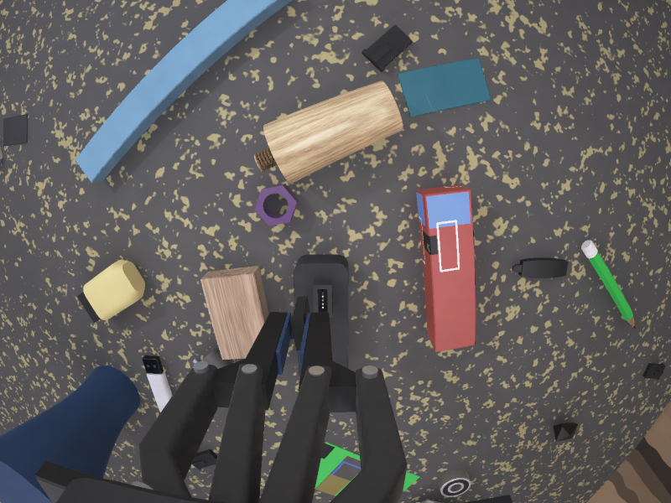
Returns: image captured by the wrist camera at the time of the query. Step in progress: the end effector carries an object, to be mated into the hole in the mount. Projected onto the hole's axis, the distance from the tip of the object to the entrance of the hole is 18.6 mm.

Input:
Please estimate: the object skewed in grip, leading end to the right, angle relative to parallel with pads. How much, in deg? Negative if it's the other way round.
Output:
0

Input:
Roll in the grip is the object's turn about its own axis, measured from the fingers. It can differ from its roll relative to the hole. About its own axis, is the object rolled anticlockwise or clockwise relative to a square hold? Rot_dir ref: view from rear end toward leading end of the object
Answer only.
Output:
anticlockwise

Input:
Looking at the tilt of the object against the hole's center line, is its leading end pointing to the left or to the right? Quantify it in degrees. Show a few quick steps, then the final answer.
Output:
Leading end at (304, 309)
20 mm back along its center line: (300, 330)
If it were straight, that would be at (300, 330)
The difference has a component of 0.0 px to the left
At about 2.52 px/mm, that's 0.0 / 2.52 = 0.0 mm
Its rear end leans asin(0.0 / 20) = 0° that way
Answer: 0 degrees

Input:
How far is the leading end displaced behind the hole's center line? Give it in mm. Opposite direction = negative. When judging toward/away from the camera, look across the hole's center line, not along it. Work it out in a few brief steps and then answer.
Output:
Leading end at (304, 309), hole at (322, 301)
Gap along the axis ≈ 18.6 mm
Pushed straight in, it lands at (308, 293)
Its miss has a component of 5.3 px toward the viewer
Scale that way ≈ 1.86 px/mm
Offset = 5.3 / 1.86 = 2.8 mm
Answer: -2.8

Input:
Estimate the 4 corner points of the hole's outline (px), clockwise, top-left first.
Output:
(317, 289), (327, 289), (327, 313), (318, 313)

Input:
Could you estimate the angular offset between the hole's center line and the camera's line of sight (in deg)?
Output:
23

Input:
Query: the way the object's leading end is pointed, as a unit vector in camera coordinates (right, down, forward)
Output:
[0.01, -0.27, 0.96]

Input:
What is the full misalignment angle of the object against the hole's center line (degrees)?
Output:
0
